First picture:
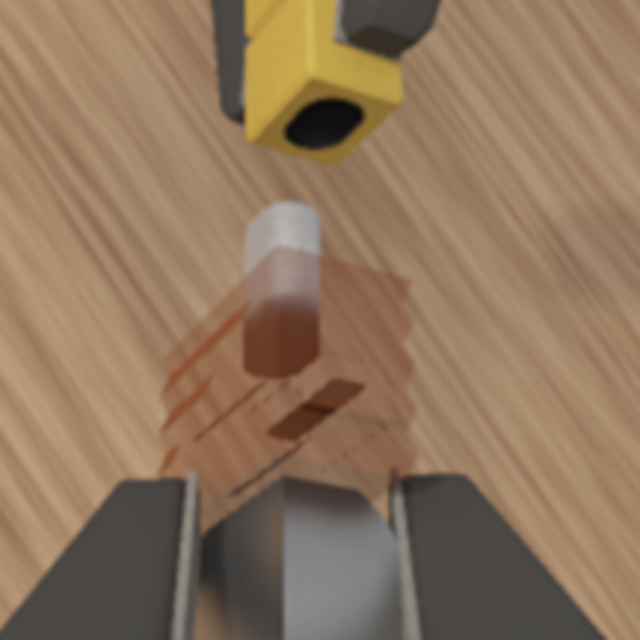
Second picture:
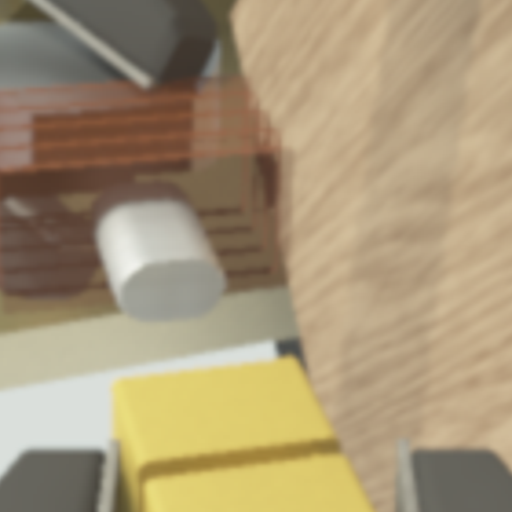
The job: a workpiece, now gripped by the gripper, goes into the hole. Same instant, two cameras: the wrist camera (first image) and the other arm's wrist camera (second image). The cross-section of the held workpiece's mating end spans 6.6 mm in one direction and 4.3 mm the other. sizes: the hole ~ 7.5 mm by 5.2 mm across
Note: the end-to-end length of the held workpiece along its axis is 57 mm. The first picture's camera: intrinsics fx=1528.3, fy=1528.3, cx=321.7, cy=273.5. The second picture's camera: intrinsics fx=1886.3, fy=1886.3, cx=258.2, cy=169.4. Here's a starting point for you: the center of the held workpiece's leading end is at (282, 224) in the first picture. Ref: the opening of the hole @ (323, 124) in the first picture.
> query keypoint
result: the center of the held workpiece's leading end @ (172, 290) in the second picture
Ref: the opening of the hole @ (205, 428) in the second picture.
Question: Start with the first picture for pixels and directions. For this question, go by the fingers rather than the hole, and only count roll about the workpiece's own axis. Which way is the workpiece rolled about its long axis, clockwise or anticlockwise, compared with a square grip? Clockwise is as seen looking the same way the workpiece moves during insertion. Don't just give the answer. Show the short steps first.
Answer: Across its tip, its midline runs from (255, 216) to (308, 231)
Square in the fingers, that would run from (252, 224) to (312, 224)
So it's rolled about 28° clockwise
So: clockwise

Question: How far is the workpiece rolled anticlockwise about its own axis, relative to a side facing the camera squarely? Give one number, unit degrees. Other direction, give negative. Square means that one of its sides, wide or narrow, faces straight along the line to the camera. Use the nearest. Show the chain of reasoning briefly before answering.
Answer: Across its tip, its midline runs from (255, 216) to (308, 231)
Square to the camera, that would run from (252, 223) to (312, 224)
So it's rolled about 27° clockwise
So: -27

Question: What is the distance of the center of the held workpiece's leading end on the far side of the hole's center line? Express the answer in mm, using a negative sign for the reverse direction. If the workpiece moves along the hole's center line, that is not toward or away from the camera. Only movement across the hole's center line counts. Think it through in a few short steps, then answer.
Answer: The first picture: tip at (282, 224), hole at (323, 124)
The second picture: tip at (172, 290), hole at (205, 428)
Let g be the gap along the axis, d the offset away from the first picture's camera, and s the offset to the right in the first picture
s ≈ -3.2 mm
In the first picture it looks 7.0 mm out along the axis: 0.83 g + 0.56 d + 0.01 s = 7.0
In the second picture it looks 8.3 mm out along the axis: 0.55 g - 0.61 d - 0.56 s = 8.3
Solving: g = 9.7 mm, d = -1.9 mm
So: -1.9

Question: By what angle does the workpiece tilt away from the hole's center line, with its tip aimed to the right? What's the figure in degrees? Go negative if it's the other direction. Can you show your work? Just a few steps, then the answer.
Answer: Tip at (282, 224)
20 mm back along its center line: (279, 485)
If it were straight, that would be at (285, 486)
The difference has a component of 5.4 px to the left
At about 15.25 px/mm, that's 5.4 / 15.25 = 0.4 mm
Its rear end leans asin(0.4 / 20) = 1° that way, so its tip points to the right
So: 1
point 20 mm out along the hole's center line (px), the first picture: (330, 362)
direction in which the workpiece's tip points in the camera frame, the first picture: [0.00, -0.87, 0.49]
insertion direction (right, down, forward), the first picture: [-0.02, -0.88, 0.48]
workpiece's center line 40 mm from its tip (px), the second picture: (75, 49)
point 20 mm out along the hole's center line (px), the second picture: (142, 269)
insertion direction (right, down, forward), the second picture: [0.23, 0.40, -0.89]
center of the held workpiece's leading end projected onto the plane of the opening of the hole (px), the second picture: (206, 371)
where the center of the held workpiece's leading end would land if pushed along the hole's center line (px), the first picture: (281, 112)

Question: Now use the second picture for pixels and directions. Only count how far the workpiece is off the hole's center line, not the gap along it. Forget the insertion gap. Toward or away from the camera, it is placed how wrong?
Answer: Too much toward the camera

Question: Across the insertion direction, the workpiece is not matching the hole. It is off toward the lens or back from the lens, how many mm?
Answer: Toward the lens, 3.4 mm.
